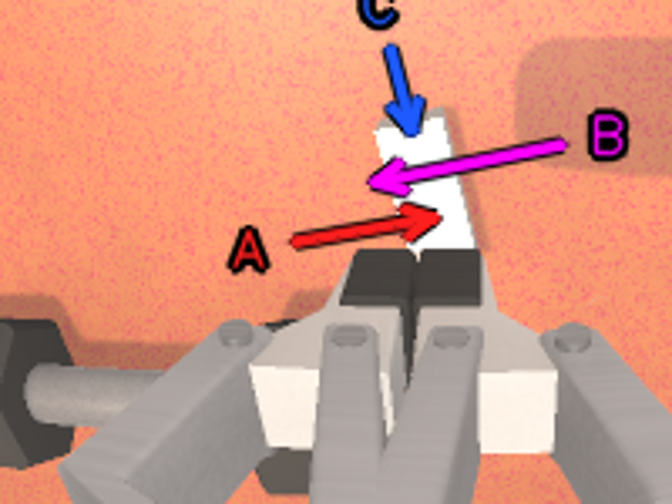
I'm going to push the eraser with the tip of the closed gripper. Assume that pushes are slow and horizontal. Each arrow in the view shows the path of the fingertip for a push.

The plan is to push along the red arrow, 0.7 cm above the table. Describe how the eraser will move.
It slides, and turns counterclockwise by about 35° (seen from above).
